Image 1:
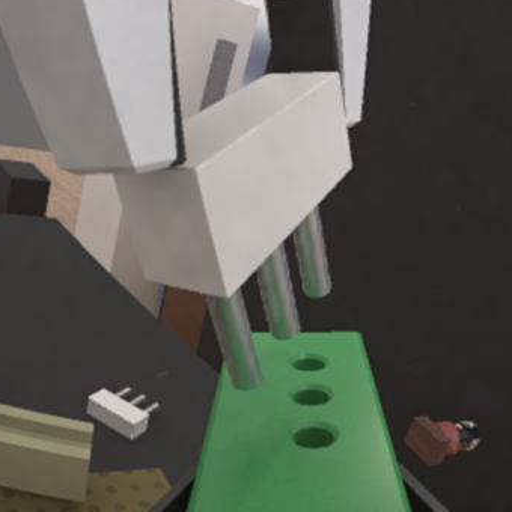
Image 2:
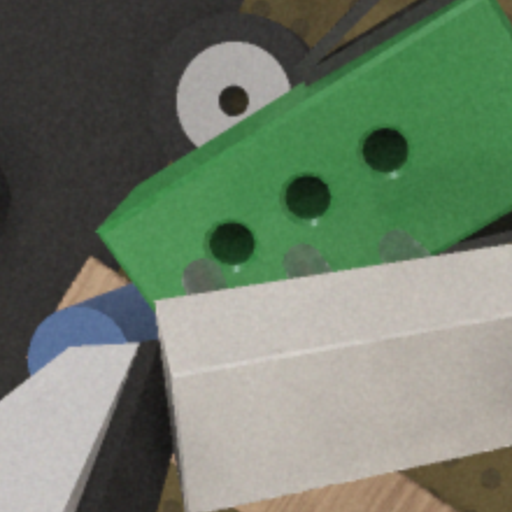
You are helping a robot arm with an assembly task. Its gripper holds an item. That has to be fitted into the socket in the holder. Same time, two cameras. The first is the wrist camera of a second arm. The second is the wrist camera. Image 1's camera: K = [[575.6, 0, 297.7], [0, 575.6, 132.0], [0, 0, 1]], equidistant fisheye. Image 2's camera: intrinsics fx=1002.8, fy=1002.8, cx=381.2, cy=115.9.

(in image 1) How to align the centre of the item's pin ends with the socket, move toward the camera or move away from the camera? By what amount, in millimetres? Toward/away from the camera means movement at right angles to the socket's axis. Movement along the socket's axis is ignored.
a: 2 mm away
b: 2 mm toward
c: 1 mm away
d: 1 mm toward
b

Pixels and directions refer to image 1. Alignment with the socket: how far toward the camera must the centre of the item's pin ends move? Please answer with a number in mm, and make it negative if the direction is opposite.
2

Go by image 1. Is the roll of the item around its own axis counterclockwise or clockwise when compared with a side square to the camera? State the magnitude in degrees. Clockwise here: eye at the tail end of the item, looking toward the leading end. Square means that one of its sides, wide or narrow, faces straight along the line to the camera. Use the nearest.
Clockwise, 36°

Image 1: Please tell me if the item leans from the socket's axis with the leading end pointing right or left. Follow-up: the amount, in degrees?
Right, 9°

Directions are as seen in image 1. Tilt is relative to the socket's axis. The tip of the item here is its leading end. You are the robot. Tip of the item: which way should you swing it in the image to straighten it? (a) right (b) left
b

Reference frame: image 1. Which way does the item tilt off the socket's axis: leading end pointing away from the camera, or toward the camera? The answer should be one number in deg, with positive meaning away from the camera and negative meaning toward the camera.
15

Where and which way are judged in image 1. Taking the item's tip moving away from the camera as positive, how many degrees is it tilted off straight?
15°

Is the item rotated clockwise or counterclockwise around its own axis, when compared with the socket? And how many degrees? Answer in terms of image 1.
Clockwise, 29°

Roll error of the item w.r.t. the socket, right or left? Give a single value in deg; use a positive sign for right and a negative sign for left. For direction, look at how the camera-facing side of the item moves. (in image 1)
-29
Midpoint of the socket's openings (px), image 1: (310, 394)
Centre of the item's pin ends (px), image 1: (285, 331)
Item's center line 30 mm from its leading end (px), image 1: (249, 160)
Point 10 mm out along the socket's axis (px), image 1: (311, 339)
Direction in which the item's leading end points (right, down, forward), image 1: [0.16, 0.93, 0.32]
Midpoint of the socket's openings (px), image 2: (307, 199)
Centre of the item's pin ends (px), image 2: (301, 262)
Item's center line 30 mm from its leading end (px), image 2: (371, 369)
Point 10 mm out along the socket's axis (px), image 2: (300, 223)
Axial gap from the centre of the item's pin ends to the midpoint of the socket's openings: 10 mm
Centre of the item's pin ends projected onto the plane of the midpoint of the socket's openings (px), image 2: (308, 234)
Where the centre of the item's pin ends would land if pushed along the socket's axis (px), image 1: (285, 387)

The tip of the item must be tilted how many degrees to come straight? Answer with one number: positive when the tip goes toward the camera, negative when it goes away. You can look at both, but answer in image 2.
+5°
